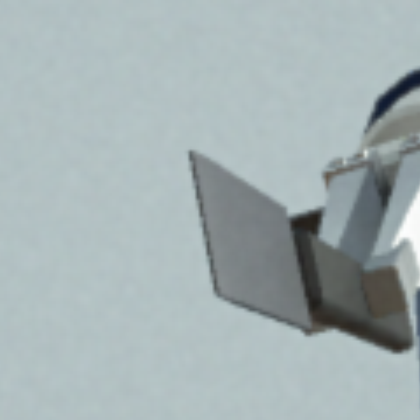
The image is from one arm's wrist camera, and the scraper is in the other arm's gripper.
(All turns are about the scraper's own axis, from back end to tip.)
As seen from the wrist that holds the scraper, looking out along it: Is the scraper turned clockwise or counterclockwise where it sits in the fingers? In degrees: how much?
0.0 degrees
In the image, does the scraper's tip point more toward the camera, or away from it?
Toward
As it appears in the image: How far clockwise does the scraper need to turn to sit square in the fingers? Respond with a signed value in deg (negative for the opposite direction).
0.0
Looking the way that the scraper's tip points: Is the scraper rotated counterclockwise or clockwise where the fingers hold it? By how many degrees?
0.0 degrees
